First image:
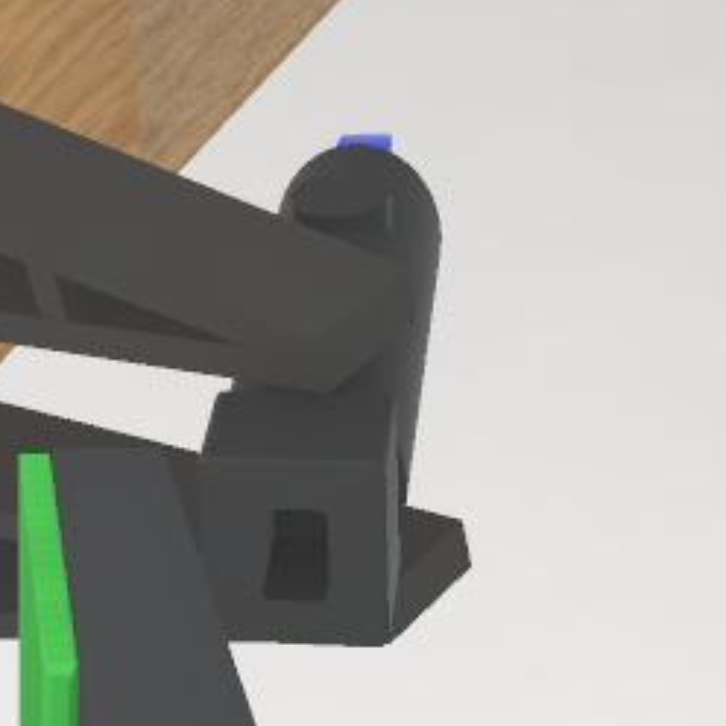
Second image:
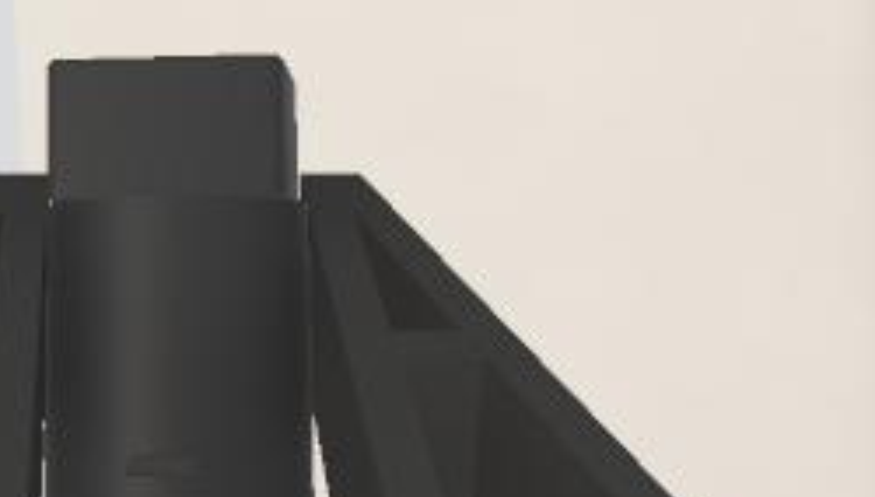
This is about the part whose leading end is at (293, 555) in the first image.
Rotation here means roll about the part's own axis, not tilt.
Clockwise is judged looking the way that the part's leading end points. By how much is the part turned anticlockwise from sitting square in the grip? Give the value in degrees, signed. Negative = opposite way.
10.2

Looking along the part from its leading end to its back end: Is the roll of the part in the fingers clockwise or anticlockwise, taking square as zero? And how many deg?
Clockwise, 10.2 degrees

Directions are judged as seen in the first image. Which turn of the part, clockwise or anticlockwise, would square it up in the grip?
Anticlockwise
